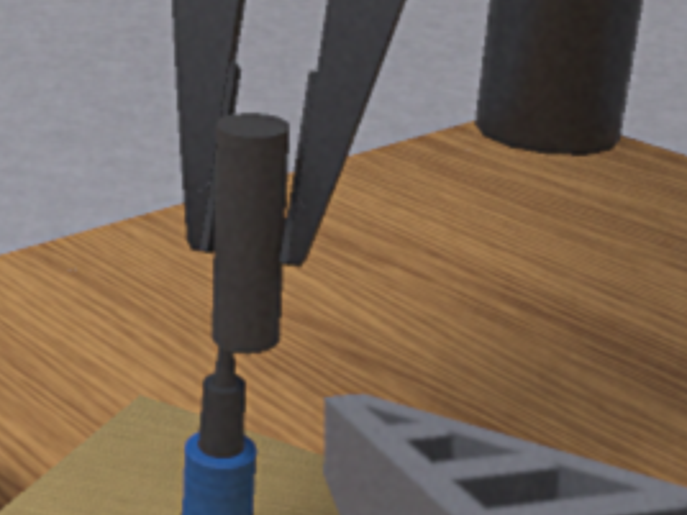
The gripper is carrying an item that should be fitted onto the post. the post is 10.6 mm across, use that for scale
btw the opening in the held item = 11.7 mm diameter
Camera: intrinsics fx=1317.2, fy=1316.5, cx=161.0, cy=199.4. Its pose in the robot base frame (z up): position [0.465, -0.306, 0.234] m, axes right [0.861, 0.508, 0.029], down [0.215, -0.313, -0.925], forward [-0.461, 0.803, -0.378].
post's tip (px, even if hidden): [226, 338]
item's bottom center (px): [245, 338]
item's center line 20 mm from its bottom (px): [248, 252]
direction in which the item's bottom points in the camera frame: [-0.01, 0.92, 0.38]
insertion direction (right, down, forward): [-0.03, 0.93, 0.38]
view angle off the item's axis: 61°
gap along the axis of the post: 4 mm
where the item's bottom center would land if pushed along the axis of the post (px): [244, 355]
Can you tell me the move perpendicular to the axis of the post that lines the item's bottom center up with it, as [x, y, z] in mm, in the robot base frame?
[-6.7, 4.6, 0.0]
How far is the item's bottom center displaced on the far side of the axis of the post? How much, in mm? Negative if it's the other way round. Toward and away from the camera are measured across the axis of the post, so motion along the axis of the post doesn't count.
-7
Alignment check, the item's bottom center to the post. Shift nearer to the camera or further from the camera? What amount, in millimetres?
further, 7 mm
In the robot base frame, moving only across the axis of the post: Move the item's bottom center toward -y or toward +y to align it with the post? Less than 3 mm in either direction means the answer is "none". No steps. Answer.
+y
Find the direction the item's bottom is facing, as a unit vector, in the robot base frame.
[0.02, 0.02, -1.00]
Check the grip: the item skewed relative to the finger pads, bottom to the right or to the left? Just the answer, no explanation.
right
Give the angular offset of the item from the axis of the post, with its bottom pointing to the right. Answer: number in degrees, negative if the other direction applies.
1
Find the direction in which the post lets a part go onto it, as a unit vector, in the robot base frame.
[0.00, 0.00, -1.00]
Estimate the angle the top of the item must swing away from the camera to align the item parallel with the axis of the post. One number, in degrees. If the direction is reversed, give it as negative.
0
